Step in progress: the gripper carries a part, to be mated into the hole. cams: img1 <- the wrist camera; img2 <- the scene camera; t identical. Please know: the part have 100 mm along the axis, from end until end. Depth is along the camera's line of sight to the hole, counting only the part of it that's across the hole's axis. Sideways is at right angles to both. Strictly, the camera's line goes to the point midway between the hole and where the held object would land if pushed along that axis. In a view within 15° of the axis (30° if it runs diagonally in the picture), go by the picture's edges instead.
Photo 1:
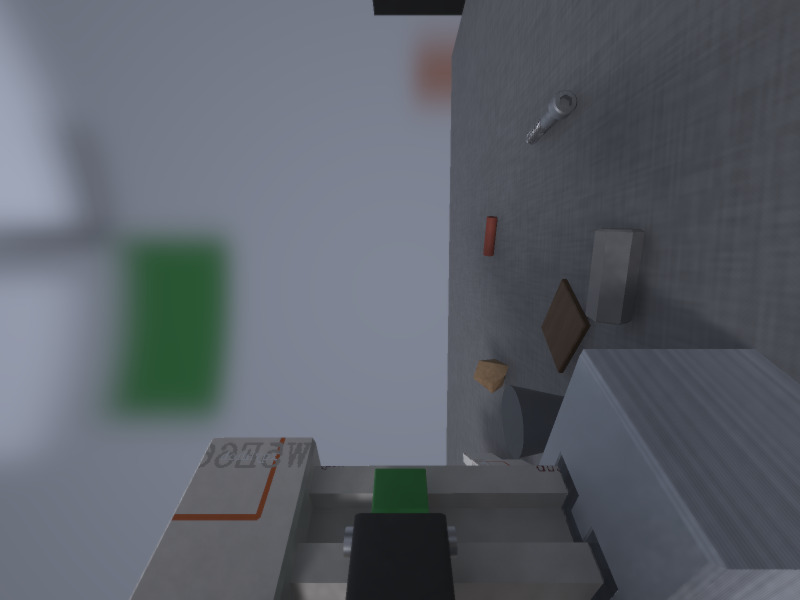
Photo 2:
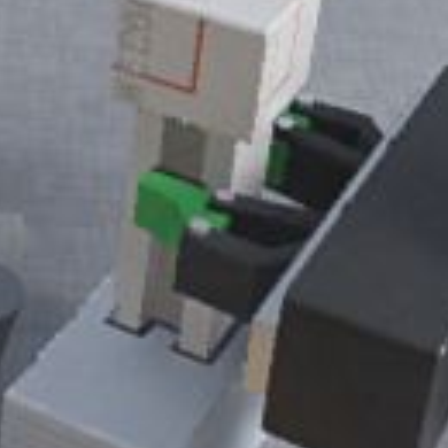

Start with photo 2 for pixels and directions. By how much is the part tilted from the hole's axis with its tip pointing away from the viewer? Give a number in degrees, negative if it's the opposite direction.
0

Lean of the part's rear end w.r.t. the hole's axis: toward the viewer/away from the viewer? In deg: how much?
0 degrees

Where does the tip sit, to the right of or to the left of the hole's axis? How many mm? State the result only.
0 mm

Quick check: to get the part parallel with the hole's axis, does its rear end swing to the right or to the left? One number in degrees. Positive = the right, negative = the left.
0

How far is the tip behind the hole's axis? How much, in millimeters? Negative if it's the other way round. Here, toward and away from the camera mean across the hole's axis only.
-1

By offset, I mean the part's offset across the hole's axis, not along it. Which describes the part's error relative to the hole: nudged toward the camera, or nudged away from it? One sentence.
It's nudged toward the camera.
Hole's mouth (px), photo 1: [568, 539]
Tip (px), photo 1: [566, 540]
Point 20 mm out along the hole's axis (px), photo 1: [494, 539]
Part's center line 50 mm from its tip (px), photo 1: [382, 540]
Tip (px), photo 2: [178, 314]
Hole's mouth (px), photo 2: [180, 313]
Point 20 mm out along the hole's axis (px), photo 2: [188, 251]
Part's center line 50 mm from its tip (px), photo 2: [200, 155]
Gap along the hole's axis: 0 mm
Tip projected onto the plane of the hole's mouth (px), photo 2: [178, 315]
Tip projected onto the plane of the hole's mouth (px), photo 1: [567, 540]
